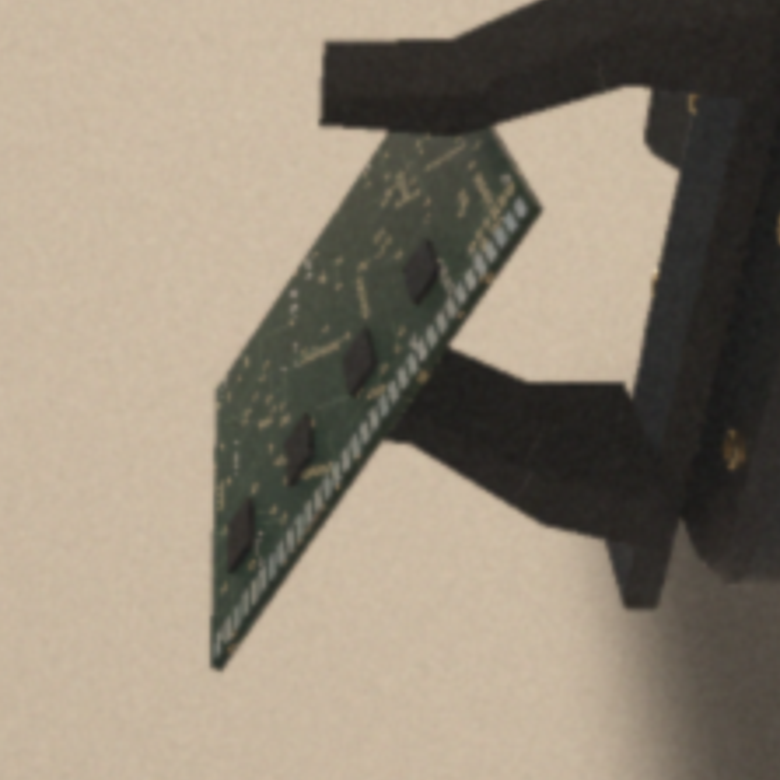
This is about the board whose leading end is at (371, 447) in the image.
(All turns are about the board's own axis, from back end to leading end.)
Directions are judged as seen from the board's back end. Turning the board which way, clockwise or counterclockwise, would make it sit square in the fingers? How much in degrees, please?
Clockwise, 27°
